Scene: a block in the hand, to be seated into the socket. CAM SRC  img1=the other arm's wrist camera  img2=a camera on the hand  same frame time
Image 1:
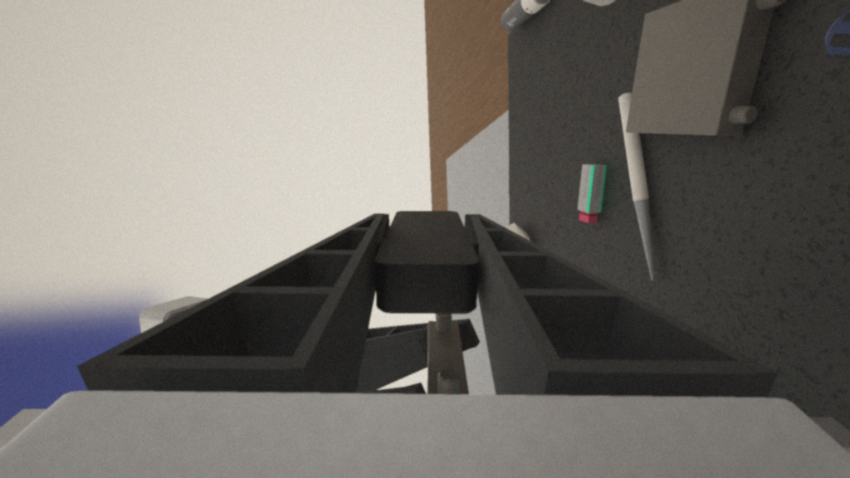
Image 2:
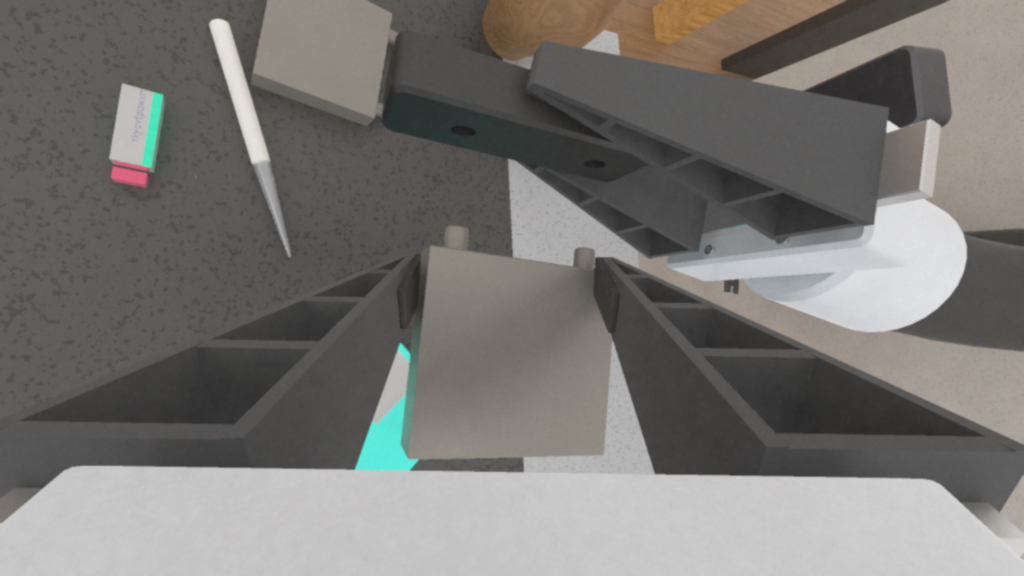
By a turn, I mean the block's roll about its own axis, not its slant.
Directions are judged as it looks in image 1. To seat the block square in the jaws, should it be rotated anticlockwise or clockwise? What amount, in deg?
21° clockwise
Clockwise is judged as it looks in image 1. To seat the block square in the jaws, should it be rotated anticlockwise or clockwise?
Clockwise
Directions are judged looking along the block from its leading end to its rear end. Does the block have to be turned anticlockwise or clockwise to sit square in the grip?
Clockwise
